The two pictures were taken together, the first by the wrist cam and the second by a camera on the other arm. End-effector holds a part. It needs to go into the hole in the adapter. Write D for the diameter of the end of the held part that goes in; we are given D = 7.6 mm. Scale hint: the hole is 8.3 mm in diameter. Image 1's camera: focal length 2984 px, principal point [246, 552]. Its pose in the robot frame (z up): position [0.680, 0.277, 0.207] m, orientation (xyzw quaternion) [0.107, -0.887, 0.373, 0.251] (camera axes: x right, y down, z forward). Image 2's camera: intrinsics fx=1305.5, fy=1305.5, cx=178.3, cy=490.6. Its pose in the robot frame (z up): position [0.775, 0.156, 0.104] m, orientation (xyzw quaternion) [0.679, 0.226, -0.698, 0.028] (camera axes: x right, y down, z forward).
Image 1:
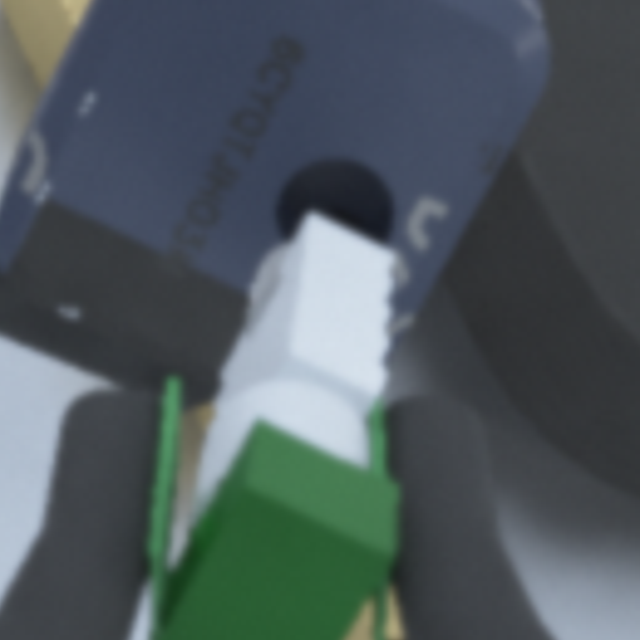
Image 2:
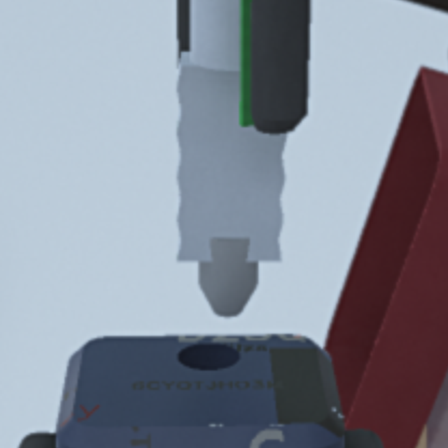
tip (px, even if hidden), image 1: [312, 273]
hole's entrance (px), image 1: [335, 214]
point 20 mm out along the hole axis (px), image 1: [334, 315]
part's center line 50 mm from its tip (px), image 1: [268, 591]
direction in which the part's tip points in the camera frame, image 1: [0.07, -0.42, 0.90]
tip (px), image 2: [227, 311]
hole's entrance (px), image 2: [208, 356]
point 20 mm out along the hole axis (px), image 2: [208, 210]
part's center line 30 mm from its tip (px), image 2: [232, 75]
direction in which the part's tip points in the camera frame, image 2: [0.00, 0.83, 0.55]
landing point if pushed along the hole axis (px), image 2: [227, 357]
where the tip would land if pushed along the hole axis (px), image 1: [313, 241]
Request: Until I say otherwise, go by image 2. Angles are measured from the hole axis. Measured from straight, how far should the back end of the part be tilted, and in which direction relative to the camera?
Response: 2°, away from the camera
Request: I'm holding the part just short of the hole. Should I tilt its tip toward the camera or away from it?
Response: Toward the camera.
